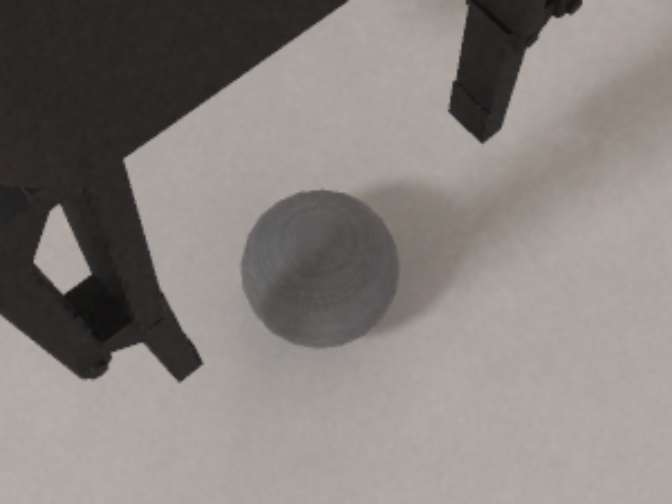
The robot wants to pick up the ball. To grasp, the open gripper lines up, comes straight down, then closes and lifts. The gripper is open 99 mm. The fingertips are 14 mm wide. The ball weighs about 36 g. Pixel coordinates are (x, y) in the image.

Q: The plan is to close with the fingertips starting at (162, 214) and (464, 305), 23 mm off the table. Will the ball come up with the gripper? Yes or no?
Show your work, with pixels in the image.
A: Way in: clear.
The fingers overlap it by 26 mm from their tips.
Width at the pads: 48 mm
Once gripped, the pads press on it head-on.
Weight: about 36 g
Center of mass: (320, 268), 2 mm horizontally from the middle of where it's gripped
The pads can hold that.
Answer: Yes
